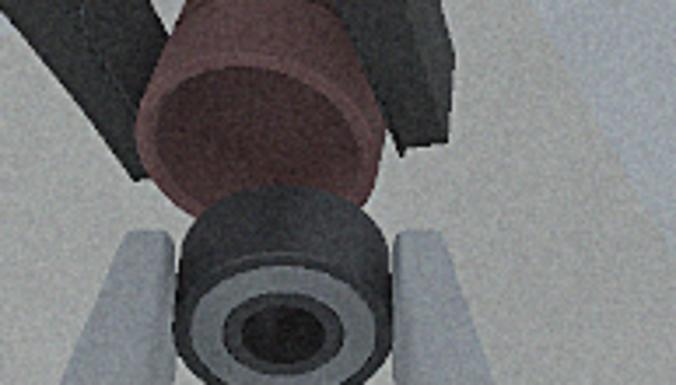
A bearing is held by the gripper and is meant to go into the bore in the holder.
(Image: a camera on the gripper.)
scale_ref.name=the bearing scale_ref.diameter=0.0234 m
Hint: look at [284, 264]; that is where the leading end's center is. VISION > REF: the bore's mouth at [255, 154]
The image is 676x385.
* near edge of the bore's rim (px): [276, 76]
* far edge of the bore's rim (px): [235, 225]
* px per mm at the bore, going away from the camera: 6.5
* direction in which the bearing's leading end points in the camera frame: [0.00, -0.62, 0.78]
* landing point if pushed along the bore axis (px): [302, 199]
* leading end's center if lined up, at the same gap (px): [234, 218]
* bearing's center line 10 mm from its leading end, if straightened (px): [266, 331]
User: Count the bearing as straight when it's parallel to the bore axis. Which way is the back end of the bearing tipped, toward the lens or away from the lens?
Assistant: Toward the lens
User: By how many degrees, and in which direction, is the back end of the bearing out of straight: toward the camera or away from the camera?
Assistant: 4°, toward the camera
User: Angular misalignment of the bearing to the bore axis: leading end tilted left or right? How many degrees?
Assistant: left, 9°
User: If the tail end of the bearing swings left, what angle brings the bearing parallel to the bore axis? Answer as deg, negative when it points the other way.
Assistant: 9
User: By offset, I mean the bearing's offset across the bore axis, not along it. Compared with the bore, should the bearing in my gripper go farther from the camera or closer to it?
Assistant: It should go closer to the camera.
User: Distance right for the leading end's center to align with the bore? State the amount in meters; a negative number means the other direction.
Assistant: -0.0067
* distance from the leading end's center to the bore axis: 0.0082 m
